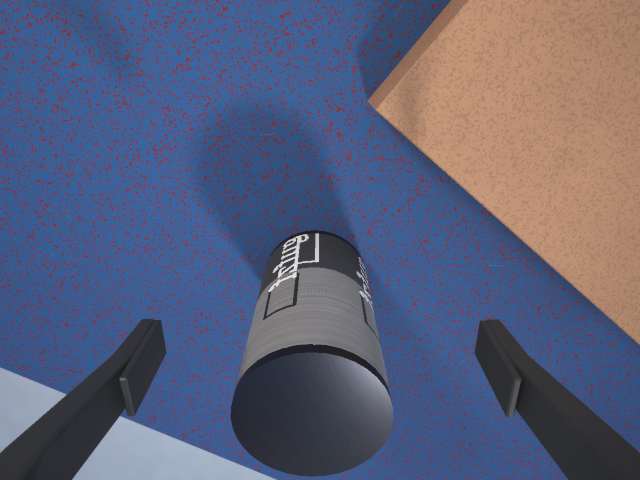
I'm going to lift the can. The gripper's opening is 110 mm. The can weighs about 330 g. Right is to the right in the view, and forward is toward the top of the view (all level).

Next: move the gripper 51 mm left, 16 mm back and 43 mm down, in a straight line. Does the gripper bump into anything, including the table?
Yes

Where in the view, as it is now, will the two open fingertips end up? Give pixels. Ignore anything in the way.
(87, 308) and (328, 308)

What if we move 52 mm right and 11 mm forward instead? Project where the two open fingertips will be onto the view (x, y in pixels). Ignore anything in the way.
(311, 310) and (632, 310)

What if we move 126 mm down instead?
(230, 214) and (410, 214)
